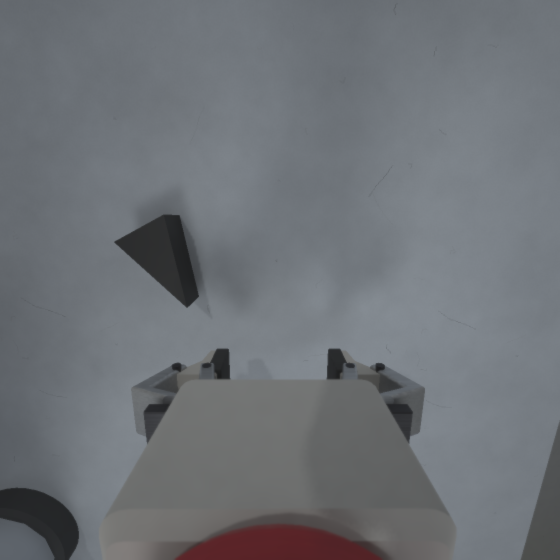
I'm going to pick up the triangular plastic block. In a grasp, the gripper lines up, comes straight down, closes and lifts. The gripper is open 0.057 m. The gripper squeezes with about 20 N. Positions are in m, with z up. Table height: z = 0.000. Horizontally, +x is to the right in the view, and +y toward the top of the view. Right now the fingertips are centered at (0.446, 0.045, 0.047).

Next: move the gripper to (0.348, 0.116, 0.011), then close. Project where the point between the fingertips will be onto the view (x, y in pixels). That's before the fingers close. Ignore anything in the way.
(129, 240)

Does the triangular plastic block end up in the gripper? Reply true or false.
false

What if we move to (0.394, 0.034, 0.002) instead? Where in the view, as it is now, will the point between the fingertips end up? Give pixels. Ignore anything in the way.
(209, 350)

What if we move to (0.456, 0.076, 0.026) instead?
(293, 304)

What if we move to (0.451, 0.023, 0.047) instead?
(286, 400)

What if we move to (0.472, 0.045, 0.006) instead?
(314, 338)
